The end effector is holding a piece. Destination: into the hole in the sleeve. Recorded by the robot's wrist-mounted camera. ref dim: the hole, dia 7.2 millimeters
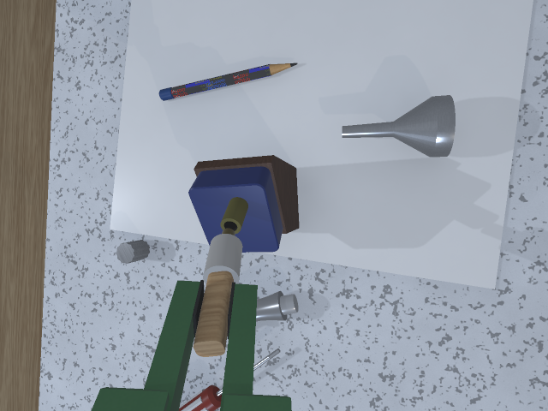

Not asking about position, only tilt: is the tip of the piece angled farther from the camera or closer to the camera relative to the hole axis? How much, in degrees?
farther, 8°
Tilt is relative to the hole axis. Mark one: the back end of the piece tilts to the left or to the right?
right
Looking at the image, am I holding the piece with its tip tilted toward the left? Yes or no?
Yes
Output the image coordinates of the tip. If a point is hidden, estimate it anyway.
[228, 233]
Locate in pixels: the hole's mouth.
[230, 226]
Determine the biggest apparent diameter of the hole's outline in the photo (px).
14 px
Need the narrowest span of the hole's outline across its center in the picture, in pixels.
10 px
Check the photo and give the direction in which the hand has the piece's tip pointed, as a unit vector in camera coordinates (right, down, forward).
[0.01, -0.55, 0.83]
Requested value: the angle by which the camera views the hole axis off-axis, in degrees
45°
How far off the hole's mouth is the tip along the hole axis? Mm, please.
3.2 mm
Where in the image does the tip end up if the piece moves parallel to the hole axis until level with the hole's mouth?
[230, 229]
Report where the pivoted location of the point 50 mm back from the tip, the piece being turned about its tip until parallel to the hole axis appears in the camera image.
[196, 317]
